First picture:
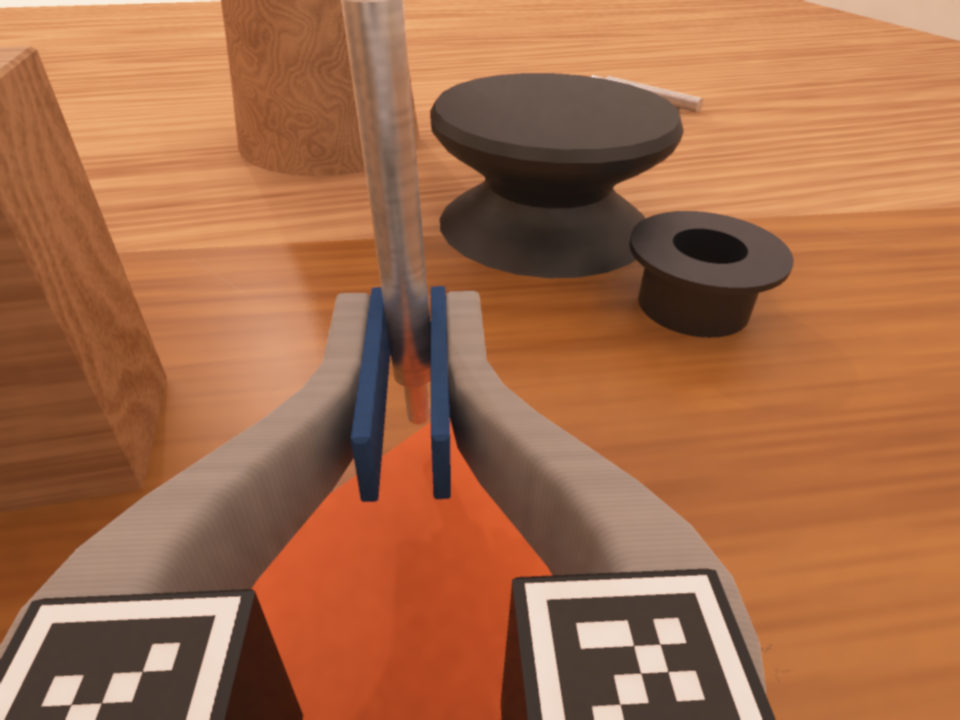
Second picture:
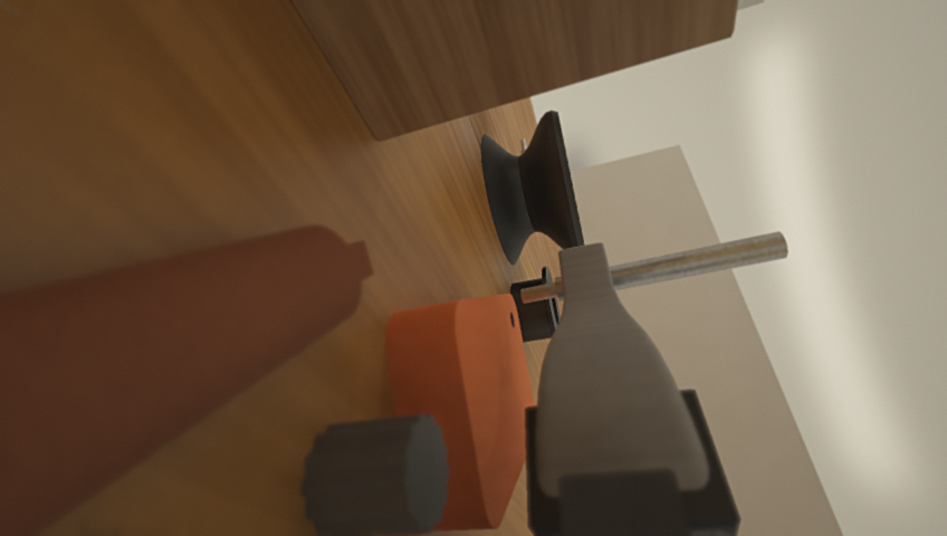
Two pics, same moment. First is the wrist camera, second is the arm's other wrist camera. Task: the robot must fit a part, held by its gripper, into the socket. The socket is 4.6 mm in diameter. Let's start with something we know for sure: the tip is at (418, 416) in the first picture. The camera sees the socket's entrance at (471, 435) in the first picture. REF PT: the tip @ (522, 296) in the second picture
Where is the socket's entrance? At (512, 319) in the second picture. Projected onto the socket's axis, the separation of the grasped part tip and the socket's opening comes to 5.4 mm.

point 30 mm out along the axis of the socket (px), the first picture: (474, 295)
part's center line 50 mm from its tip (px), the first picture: (386, 124)
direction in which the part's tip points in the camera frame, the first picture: [0.02, 0.77, 0.64]
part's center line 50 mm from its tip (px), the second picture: (718, 257)
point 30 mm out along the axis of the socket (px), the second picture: (616, 302)
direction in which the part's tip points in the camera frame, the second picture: [-0.94, 0.21, 0.28]
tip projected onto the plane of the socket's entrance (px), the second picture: (504, 299)
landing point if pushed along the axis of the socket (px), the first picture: (420, 438)

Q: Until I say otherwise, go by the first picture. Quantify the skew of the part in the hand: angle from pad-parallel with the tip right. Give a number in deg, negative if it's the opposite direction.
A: 2.1

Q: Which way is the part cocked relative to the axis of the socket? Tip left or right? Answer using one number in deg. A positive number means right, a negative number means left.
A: 2.1

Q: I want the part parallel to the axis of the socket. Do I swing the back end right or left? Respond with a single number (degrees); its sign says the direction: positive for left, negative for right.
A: -2.1

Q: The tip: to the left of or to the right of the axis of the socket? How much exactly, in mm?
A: left, 9.3 mm

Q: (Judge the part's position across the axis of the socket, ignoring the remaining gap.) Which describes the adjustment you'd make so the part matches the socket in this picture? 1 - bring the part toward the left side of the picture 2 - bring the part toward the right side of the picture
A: 2

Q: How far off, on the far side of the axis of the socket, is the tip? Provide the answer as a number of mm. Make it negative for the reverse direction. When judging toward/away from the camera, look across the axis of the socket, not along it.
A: -0.2

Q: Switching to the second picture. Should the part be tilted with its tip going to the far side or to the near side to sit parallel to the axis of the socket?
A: near side

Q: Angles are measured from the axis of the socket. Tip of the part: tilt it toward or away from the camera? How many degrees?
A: Toward, 1.8°
